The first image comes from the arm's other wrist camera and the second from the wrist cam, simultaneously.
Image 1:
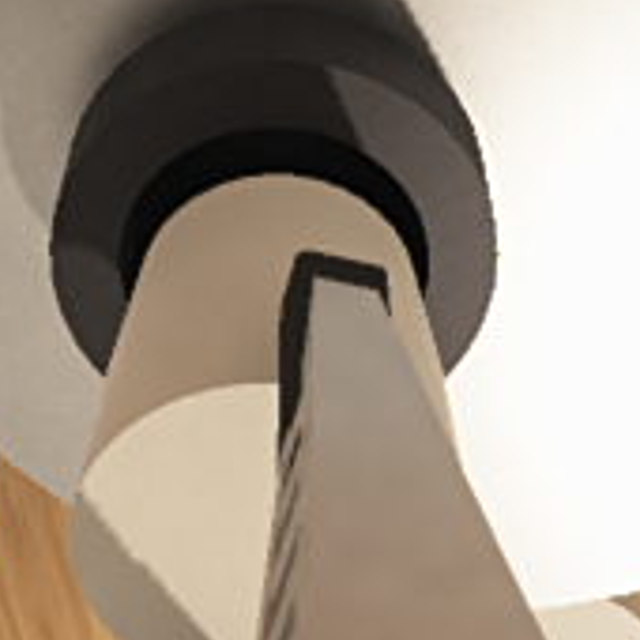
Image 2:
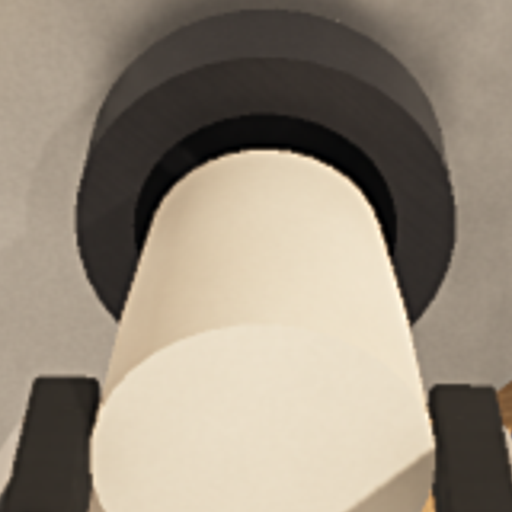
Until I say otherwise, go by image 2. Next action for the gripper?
It's lined up and straight, so push it straight in.
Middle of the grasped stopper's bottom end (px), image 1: (277, 297)
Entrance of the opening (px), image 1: (274, 267)
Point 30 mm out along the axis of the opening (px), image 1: (269, 447)
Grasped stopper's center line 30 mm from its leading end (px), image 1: (273, 490)
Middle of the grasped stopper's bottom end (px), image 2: (265, 253)
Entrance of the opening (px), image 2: (265, 232)
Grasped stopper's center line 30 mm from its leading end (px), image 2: (263, 417)
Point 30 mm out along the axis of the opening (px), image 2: (261, 386)
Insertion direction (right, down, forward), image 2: [0.02, -0.53, 0.85]
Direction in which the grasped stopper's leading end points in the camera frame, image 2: [0.01, -0.53, 0.85]
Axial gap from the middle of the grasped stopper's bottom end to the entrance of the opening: 5 mm
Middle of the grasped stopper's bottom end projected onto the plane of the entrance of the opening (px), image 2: (265, 229)
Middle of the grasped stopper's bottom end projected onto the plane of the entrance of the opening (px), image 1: (278, 268)
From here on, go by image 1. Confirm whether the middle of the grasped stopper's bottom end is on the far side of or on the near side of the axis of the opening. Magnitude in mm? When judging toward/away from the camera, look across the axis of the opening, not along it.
0 mm
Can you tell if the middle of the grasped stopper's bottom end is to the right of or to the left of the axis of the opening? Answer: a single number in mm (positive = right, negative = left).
0
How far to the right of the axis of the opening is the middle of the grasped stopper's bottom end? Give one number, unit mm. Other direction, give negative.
0
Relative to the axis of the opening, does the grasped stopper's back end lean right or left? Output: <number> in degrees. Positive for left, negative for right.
0
